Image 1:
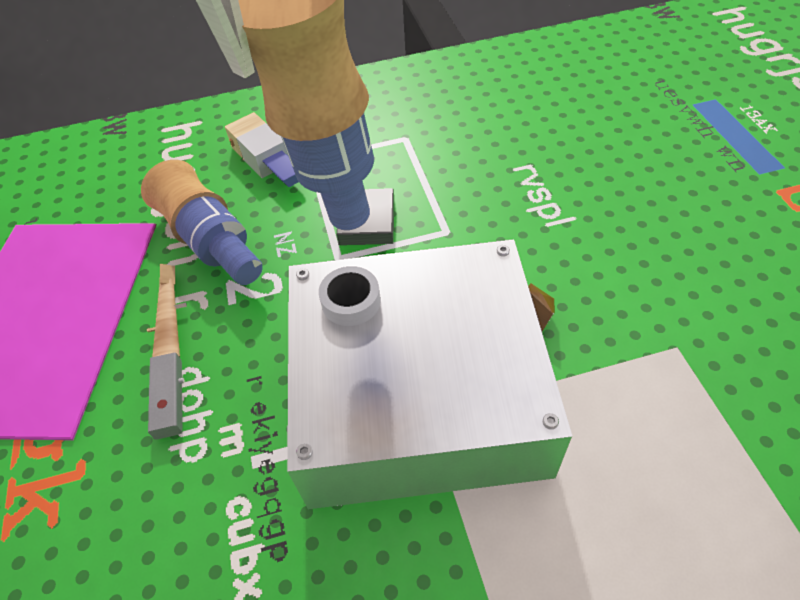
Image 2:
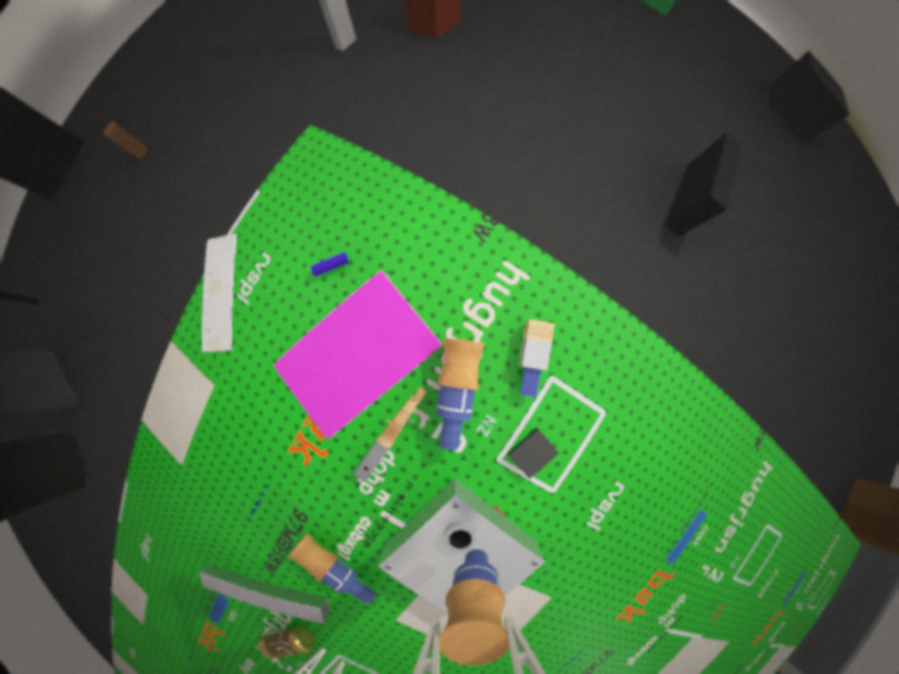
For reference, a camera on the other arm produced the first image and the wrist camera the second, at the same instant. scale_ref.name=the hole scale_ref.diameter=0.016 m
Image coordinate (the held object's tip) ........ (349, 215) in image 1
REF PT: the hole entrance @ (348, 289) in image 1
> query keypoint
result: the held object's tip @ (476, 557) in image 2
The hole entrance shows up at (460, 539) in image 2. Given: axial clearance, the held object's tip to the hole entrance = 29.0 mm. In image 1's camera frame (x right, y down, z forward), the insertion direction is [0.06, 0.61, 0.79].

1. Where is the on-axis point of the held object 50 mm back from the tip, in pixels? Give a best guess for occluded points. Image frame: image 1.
(311, 88)
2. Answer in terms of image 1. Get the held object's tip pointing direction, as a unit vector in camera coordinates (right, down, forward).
[0.14, 0.57, 0.81]
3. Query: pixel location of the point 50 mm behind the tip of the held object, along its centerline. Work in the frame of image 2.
(475, 608)
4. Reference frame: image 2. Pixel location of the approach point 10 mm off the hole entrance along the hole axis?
(460, 546)
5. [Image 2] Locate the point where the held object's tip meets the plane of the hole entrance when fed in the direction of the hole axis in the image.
(473, 535)
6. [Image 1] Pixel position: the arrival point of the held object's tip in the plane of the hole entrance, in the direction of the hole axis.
(359, 270)
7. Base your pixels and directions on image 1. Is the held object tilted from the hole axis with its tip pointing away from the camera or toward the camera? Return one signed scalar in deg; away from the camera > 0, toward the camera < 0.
1
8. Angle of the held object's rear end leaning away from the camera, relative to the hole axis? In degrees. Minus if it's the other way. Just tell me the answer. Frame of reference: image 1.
-1
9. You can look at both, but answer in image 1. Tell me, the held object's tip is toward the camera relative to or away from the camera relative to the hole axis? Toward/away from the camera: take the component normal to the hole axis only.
Away
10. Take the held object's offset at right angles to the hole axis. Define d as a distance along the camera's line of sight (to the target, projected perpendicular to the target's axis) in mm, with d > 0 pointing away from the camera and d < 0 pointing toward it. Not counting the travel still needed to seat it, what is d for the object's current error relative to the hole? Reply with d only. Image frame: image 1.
7.7
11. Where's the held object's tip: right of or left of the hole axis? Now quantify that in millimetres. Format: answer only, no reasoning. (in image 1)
Right, 5.1 mm
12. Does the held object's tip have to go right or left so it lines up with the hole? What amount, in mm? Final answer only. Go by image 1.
Left, 5.1 mm
